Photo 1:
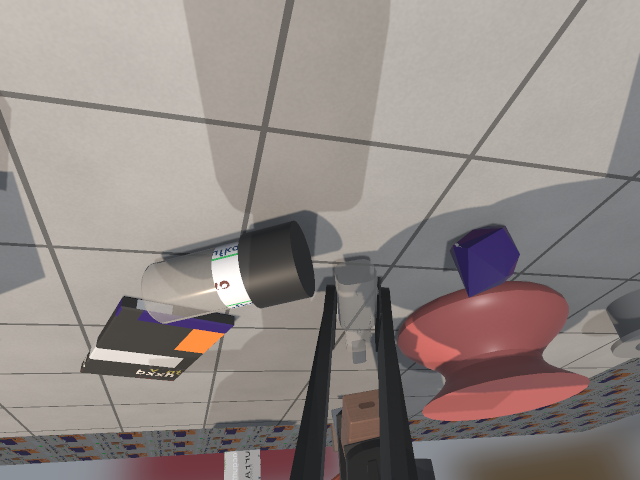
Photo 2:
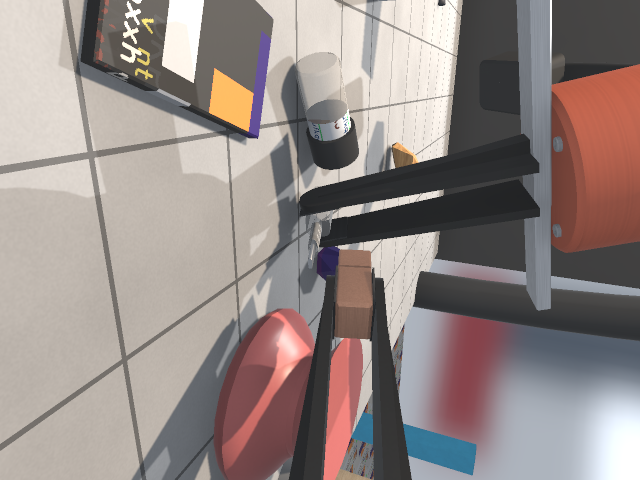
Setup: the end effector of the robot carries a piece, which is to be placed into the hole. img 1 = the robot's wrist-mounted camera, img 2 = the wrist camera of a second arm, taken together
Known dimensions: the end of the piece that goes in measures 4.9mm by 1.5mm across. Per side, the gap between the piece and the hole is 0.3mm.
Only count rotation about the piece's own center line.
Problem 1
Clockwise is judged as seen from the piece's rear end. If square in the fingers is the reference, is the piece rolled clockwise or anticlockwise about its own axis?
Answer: Anticlockwise
